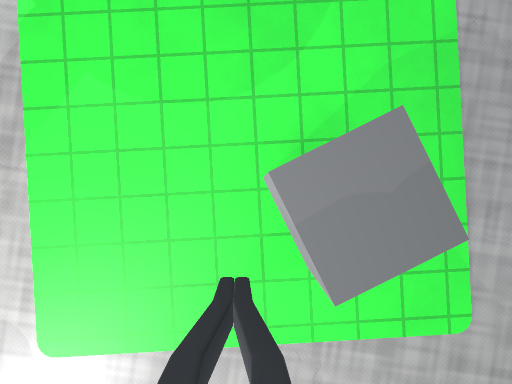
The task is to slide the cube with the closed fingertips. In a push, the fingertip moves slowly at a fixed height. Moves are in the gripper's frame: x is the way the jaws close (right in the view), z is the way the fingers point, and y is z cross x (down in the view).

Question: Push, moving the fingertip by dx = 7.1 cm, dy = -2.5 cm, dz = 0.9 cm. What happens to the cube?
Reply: It slides, and turns counterclockwise by about 45° (seen from above).

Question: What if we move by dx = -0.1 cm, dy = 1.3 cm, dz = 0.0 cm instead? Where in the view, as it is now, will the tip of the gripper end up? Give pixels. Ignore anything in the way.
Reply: (233, 309)

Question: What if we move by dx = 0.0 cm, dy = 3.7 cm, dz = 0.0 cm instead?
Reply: (236, 342)
